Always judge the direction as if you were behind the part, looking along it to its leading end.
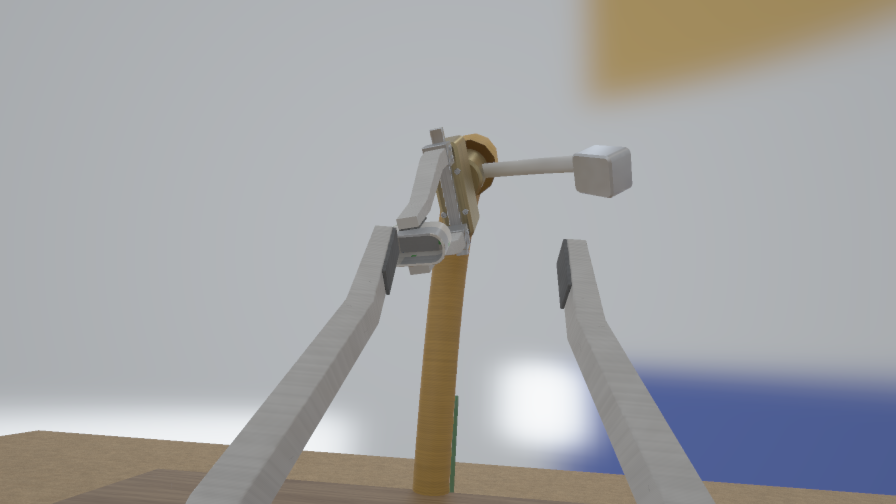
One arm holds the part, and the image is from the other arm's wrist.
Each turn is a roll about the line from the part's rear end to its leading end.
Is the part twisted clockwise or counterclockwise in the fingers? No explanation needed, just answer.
Counterclockwise

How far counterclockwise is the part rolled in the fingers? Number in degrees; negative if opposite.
+5
